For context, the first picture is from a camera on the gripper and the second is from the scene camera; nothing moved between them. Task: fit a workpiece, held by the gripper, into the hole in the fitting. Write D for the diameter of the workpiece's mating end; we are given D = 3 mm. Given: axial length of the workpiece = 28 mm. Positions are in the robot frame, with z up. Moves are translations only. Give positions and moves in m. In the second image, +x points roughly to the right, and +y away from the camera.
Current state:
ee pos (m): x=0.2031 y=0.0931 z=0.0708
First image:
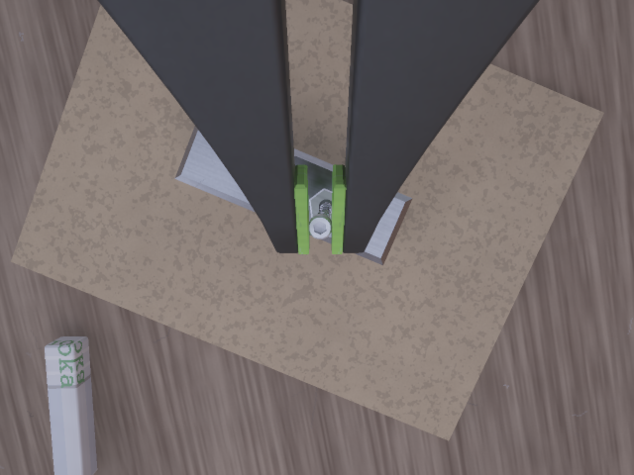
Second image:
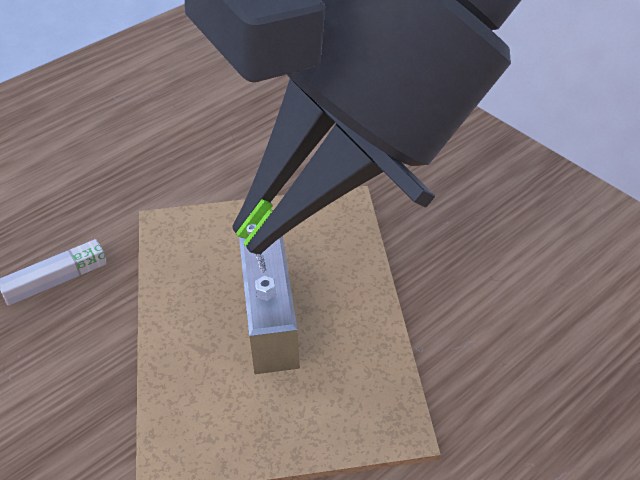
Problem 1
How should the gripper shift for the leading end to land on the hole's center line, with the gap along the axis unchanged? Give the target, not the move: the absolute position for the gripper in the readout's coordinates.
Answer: x=0.2031 y=0.0931 z=0.0708
